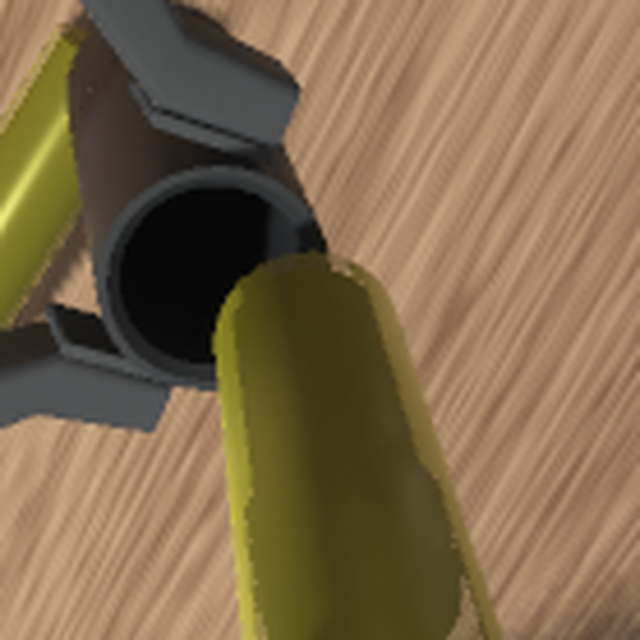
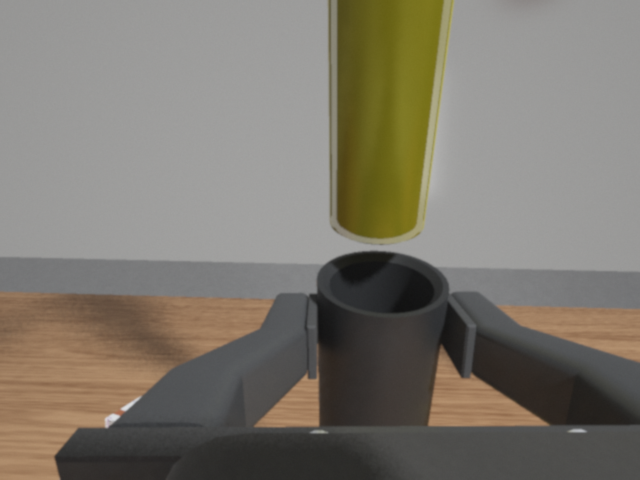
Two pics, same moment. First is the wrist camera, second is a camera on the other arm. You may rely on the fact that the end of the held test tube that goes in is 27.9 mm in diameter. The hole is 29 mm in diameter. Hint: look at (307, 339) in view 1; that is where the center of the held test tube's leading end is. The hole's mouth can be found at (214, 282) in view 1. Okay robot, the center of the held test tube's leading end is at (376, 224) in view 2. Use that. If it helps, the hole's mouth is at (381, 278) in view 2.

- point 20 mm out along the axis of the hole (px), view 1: (230, 336)
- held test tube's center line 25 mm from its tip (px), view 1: (321, 407)
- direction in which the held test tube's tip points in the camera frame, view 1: [-0.05, -0.53, 0.85]
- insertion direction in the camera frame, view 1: [-0.13, -0.56, 0.82]
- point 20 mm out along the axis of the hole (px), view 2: (385, 210)
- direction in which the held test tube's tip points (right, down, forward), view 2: [0.02, 0.87, 0.49]
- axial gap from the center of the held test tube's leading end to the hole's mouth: 11.0 mm
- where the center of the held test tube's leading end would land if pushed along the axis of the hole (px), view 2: (374, 256)
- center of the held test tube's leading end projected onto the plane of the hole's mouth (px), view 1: (296, 310)
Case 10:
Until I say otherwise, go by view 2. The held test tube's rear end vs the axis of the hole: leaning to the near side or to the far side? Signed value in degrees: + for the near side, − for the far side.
5.2
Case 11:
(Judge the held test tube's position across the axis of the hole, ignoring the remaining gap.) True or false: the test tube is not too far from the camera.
False
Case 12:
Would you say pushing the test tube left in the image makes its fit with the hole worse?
Yes
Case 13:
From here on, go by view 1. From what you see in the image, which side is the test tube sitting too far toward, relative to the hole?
The right
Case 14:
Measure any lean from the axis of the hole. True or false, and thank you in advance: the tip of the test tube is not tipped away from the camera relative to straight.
False
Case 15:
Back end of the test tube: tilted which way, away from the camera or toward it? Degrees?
Toward the camera, 3.8°
